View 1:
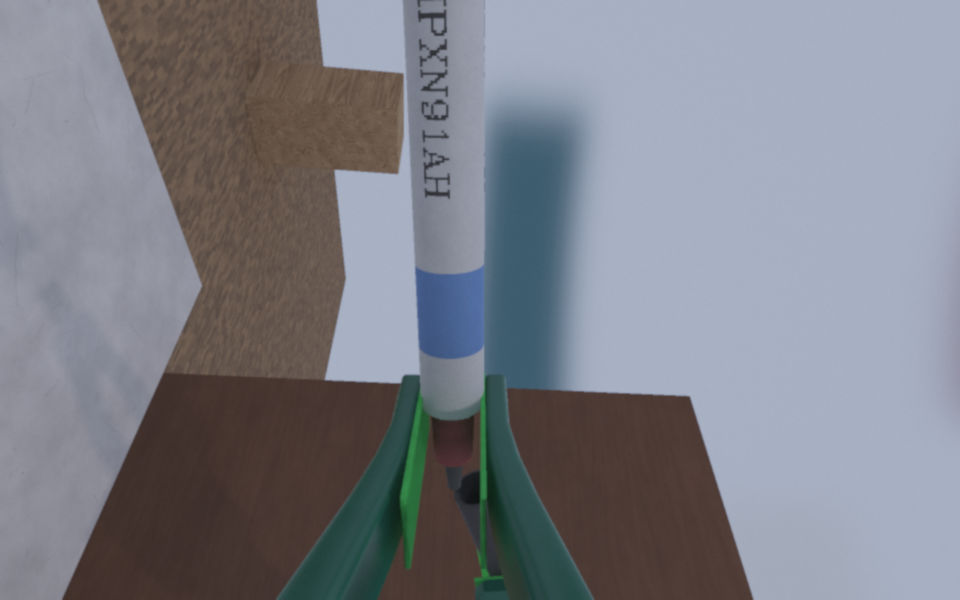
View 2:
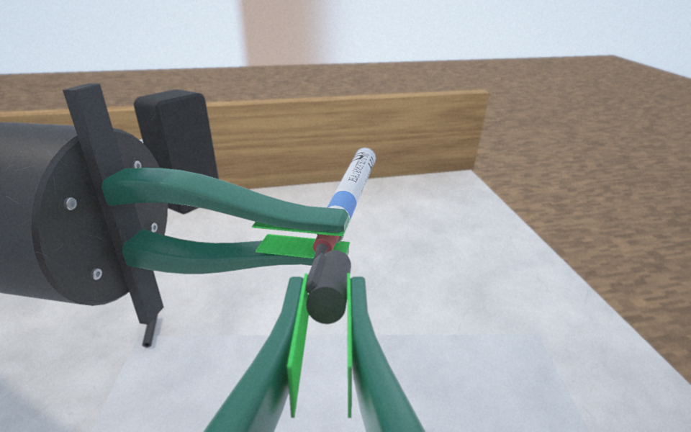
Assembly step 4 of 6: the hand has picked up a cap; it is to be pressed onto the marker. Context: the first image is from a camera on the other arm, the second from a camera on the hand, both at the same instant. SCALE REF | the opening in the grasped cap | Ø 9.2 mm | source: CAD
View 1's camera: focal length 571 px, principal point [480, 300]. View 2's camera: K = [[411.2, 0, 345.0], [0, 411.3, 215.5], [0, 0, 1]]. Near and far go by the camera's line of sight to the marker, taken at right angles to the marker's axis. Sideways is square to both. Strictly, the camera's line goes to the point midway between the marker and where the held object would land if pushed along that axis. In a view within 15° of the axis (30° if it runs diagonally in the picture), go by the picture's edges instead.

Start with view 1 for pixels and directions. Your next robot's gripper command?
Tilt the cap's back end 16° left and 8° closer to the camera, pivoting on its leading end. Shift the cap 5 mm left and 9 mm closer to the camera. Then slide it straight on.
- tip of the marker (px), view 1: [454, 486]
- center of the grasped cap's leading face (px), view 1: [476, 487]
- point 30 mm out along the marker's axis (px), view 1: [456, 590]
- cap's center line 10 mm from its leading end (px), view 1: [487, 515]
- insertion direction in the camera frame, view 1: [0.00, -0.92, -0.38]
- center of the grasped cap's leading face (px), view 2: [335, 264]
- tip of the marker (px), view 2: [316, 259]
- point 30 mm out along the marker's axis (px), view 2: [291, 312]
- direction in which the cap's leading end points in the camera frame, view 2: [0.06, -0.22, 0.97]
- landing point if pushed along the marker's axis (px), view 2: [340, 251]
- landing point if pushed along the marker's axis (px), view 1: [476, 457]
